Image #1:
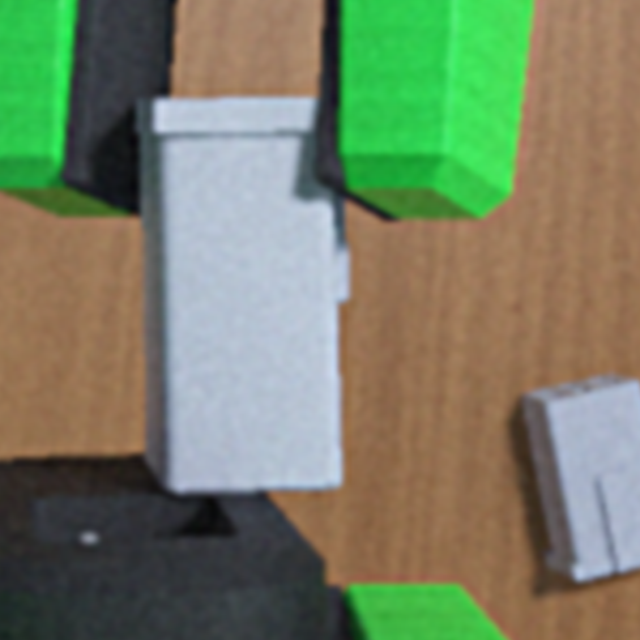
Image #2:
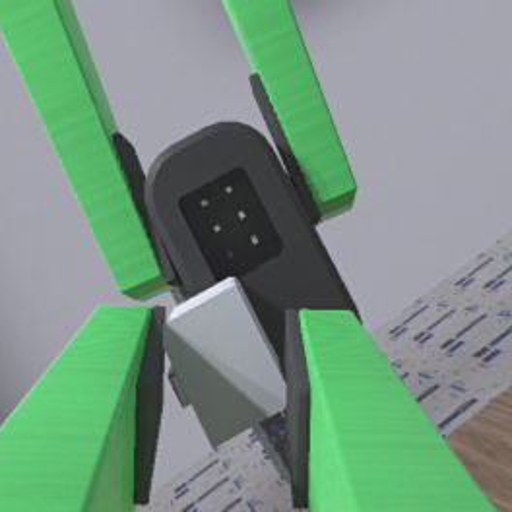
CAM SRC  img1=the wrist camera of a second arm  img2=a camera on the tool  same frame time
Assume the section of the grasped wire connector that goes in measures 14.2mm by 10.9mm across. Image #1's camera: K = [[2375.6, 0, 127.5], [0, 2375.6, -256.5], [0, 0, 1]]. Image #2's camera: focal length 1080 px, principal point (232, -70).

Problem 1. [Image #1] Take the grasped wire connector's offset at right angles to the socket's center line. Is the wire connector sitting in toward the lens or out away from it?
out

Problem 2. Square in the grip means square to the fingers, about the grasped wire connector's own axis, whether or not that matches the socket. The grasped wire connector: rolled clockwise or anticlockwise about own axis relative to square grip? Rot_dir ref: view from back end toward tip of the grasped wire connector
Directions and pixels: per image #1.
anticlockwise

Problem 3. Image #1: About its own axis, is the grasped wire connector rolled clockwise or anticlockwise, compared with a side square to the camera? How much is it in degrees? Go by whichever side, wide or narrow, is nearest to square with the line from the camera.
anticlockwise, 7.2°

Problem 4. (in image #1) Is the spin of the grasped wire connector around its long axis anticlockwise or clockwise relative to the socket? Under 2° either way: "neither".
neither
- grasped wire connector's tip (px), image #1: (240, 474)
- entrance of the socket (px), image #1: (129, 516)
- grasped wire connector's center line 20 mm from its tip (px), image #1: (232, 154)
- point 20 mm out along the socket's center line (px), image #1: (125, 163)
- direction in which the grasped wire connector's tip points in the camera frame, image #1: [0.02, 0.99, -0.15]
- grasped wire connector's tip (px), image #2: (225, 337)
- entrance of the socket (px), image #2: (231, 226)
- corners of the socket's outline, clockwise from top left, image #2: (175, 200), (242, 163), (288, 253), (220, 291)
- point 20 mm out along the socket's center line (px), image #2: (231, 234)
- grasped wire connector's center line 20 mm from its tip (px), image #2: (224, 360)
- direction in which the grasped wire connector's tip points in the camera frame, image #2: [0.00, 0.22, 0.98]
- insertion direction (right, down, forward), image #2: [0.00, 0.22, 0.98]
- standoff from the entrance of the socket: 0.2 mm
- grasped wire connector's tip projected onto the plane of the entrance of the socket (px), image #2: (225, 337)
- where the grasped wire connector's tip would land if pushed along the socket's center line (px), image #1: (240, 477)

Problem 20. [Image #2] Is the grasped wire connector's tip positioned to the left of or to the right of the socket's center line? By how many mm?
left, 1.0 mm

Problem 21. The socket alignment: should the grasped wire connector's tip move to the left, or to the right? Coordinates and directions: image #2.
right

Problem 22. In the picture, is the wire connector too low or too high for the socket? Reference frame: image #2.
It's too low in the picture.

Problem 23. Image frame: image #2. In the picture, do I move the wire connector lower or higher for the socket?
Move it higher in the picture.
